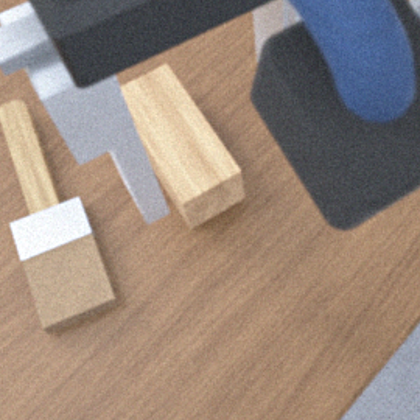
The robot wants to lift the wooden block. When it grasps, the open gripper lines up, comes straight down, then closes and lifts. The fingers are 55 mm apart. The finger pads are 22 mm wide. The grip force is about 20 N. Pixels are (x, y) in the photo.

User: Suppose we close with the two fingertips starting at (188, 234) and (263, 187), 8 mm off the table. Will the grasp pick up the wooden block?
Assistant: Yes
